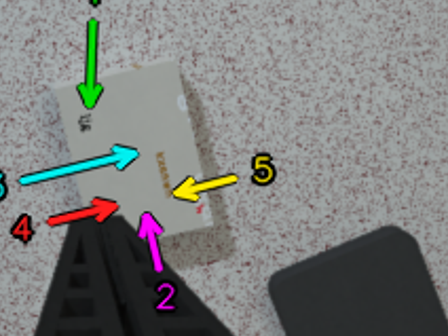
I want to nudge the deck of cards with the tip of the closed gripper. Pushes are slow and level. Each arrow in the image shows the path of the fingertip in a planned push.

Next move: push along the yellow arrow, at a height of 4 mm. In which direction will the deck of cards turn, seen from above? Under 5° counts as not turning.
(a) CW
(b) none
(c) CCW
a
